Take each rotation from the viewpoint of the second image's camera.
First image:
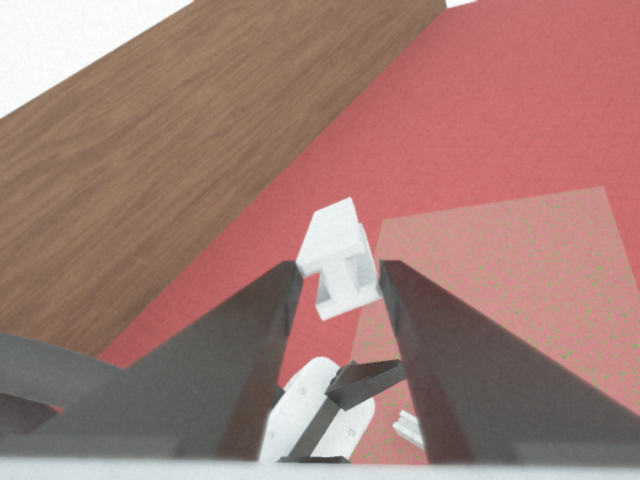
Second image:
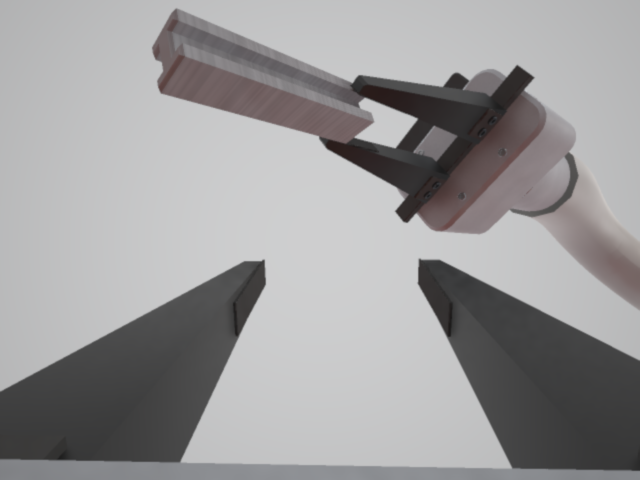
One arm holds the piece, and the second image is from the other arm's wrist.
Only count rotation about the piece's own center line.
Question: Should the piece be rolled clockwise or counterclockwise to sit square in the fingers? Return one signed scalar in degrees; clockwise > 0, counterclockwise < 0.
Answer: -22
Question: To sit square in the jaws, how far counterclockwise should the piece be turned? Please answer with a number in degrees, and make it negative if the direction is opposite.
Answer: 22
